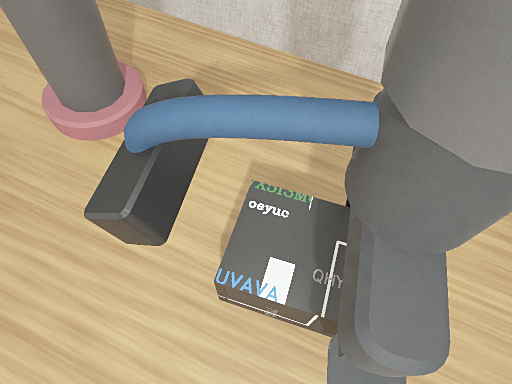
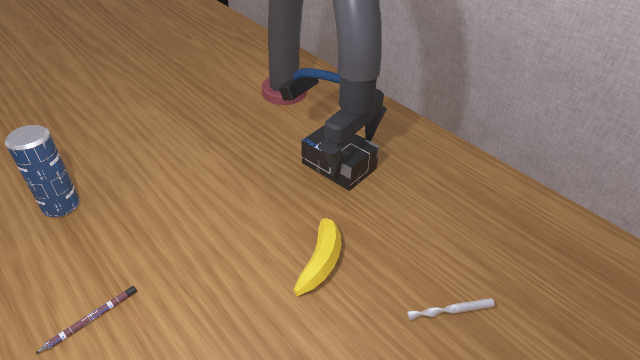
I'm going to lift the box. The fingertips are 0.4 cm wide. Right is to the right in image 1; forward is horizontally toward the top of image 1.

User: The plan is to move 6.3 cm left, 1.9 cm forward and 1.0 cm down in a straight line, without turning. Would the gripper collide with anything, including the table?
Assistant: No
